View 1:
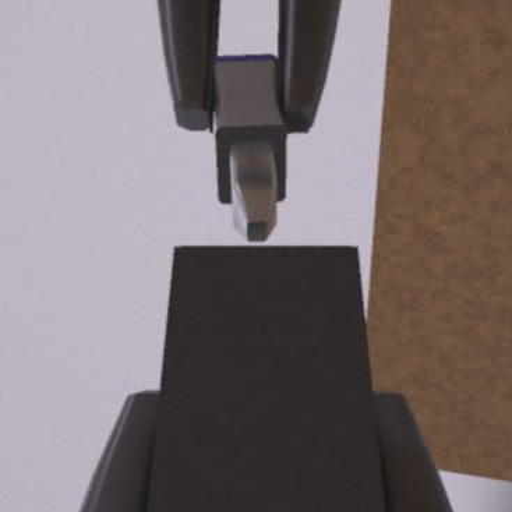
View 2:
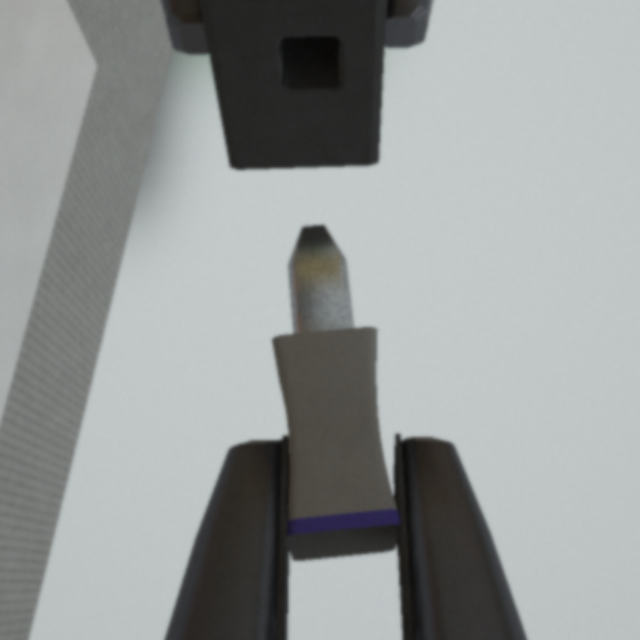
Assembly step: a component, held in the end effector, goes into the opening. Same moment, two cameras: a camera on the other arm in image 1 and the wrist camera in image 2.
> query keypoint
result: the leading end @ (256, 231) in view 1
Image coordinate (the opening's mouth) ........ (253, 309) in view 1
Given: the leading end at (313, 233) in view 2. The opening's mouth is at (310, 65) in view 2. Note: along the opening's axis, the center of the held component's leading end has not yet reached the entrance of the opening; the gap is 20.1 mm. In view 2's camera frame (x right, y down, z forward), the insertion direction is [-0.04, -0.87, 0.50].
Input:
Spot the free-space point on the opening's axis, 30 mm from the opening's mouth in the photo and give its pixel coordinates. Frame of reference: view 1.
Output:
(255, 155)

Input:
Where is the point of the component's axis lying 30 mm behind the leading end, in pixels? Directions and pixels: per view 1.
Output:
(247, 114)

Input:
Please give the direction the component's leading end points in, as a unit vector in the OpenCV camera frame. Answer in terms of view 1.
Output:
[0.06, 0.64, -0.77]

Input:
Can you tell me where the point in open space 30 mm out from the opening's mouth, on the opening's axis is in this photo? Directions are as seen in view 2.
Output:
(316, 283)

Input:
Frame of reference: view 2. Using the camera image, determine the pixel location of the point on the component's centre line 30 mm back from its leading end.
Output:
(338, 483)

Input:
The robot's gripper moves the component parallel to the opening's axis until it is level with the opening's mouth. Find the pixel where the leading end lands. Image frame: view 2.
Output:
(310, 97)

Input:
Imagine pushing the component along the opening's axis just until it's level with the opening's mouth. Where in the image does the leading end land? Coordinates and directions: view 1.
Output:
(255, 340)

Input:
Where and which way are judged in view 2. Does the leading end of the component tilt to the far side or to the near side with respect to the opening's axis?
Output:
near side

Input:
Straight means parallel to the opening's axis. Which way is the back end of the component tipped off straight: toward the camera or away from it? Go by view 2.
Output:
The back end is tipped away from the camera.

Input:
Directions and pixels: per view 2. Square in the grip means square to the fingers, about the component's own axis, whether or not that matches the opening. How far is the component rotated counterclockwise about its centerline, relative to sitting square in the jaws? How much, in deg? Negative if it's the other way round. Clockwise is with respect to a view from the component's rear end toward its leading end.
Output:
0

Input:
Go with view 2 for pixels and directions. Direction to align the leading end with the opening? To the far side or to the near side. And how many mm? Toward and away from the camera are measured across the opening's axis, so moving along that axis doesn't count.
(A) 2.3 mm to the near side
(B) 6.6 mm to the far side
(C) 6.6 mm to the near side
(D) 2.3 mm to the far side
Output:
C

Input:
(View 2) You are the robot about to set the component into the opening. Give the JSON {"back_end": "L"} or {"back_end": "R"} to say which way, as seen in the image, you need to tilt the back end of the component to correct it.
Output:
{"back_end": "L"}

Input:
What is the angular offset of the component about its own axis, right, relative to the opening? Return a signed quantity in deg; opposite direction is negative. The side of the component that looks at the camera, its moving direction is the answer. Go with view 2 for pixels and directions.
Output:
0

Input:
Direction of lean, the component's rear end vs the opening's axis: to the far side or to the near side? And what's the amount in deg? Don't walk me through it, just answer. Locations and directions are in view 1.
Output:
far side, 3 deg

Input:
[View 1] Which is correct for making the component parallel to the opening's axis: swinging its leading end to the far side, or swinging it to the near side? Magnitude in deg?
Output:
far side, 3 deg

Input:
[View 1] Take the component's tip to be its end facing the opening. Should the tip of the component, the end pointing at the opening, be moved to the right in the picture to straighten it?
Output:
No

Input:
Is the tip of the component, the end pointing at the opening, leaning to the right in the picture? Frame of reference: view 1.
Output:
Yes
